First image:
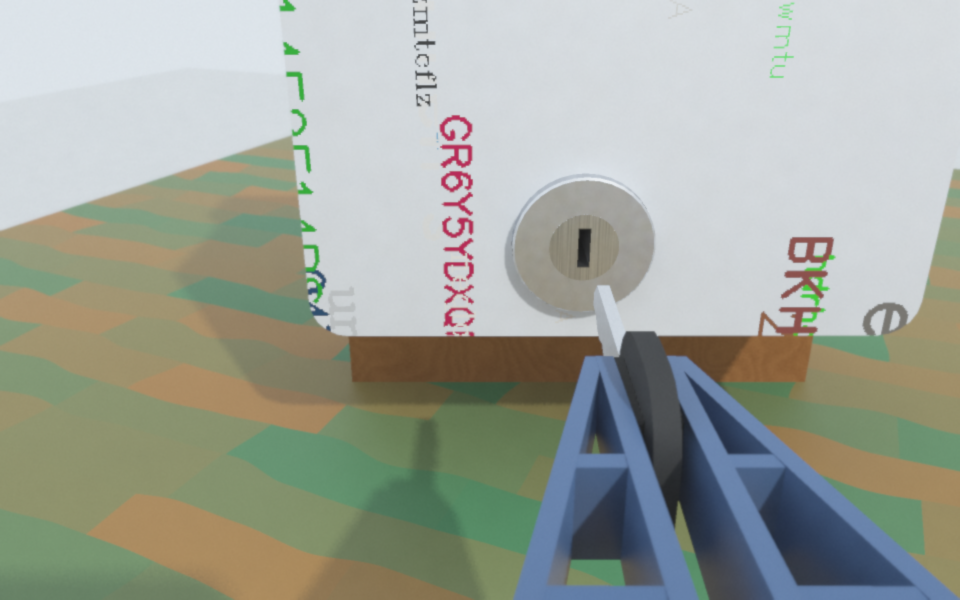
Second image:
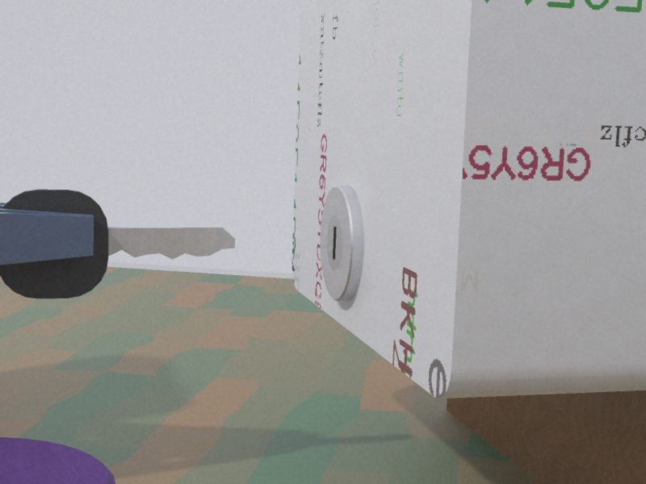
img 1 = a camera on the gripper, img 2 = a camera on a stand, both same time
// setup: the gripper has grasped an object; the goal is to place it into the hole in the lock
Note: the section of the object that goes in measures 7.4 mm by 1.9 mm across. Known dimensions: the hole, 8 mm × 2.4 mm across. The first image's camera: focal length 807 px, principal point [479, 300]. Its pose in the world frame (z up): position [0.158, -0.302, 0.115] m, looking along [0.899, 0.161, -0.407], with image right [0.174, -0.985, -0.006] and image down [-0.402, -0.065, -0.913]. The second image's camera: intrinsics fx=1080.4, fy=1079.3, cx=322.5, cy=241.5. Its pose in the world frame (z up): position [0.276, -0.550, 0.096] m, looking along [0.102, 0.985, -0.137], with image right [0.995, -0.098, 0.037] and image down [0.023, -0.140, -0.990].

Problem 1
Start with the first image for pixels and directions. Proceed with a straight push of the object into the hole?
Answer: Yes. It's lined up and straight, so slide it straight in.

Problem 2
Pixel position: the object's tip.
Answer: [599, 298]

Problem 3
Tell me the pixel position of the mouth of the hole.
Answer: [584, 248]

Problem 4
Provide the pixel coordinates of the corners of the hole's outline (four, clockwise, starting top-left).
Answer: [578, 228], [591, 228], [589, 267], [576, 267]

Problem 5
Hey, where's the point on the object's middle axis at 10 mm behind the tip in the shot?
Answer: [607, 325]

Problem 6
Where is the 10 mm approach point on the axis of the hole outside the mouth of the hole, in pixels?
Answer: [590, 267]

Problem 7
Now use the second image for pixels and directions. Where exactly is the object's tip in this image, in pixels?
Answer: [234, 242]

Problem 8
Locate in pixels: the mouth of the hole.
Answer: [334, 243]

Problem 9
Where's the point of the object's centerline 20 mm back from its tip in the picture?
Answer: [147, 243]

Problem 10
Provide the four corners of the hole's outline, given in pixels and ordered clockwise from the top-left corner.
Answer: [333, 225], [336, 227], [335, 260], [332, 258]

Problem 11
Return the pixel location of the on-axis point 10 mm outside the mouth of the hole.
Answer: [293, 243]

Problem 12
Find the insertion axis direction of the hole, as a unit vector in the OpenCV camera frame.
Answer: [0.96, 0.00, 0.26]

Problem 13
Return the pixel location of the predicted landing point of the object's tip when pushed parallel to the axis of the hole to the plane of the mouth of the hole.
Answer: [334, 242]

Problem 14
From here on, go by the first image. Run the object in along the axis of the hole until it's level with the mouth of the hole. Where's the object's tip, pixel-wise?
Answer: [583, 247]
